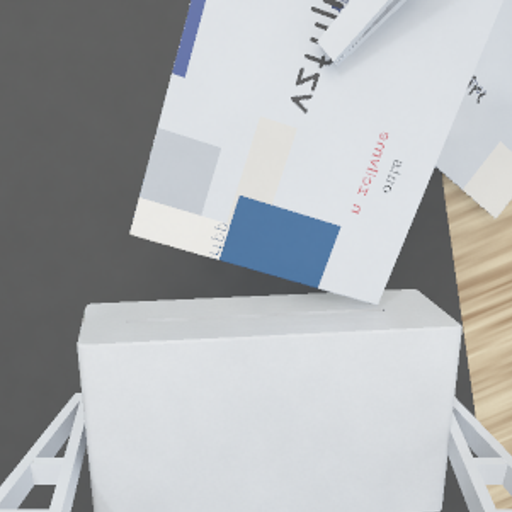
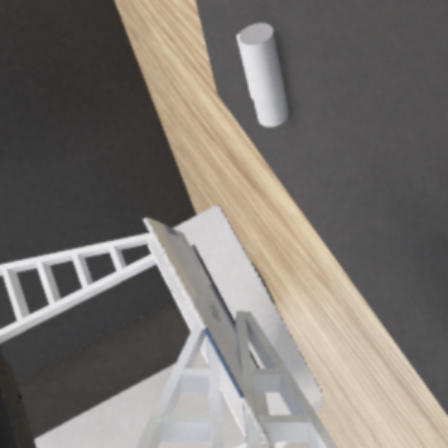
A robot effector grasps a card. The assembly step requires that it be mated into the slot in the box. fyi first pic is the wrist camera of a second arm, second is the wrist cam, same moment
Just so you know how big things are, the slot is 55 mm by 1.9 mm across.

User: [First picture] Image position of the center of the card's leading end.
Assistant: x=257, y=270

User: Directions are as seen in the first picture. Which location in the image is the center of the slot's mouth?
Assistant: x=257, y=315

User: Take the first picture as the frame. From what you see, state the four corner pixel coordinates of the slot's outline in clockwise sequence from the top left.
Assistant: x=127, y=320, x=381, y=308, x=383, y=310, x=127, y=323

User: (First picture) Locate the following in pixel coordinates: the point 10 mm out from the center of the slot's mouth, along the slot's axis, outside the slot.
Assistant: x=257, y=268

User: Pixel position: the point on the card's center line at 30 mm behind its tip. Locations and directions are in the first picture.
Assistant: x=307, y=122

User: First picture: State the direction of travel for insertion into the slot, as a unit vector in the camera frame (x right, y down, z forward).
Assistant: [0.02, 0.91, 0.41]

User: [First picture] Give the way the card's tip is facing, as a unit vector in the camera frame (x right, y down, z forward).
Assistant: [-0.30, 0.87, 0.40]

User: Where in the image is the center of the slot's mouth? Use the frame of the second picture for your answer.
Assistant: x=227, y=312

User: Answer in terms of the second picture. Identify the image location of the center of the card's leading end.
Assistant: x=222, y=307

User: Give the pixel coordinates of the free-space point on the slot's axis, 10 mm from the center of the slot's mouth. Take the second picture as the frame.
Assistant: x=223, y=306

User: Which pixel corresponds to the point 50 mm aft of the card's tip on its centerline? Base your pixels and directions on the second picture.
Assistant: x=217, y=321

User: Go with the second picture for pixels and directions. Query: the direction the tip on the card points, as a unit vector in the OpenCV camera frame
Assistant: [0.07, -0.09, 0.99]

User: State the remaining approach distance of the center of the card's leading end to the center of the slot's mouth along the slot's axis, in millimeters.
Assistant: 9.7 mm

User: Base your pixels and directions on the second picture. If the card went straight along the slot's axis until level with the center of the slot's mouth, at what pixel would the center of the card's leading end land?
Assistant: x=226, y=313

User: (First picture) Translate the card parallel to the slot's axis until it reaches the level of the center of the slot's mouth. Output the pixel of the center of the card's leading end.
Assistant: x=257, y=316

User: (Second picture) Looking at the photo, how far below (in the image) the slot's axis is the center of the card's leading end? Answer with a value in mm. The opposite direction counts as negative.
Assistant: 0.3

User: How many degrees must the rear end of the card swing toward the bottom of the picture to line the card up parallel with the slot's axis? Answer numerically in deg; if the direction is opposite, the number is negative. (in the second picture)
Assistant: -17

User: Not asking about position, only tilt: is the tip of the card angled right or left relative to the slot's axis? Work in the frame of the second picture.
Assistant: Left

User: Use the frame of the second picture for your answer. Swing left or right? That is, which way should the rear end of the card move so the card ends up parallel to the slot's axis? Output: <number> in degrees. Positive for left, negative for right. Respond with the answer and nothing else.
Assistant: 6

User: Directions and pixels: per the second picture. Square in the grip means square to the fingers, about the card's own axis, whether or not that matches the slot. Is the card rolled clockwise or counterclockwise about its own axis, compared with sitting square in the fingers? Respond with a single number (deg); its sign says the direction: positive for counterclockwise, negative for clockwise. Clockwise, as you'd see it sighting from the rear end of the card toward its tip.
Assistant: 29
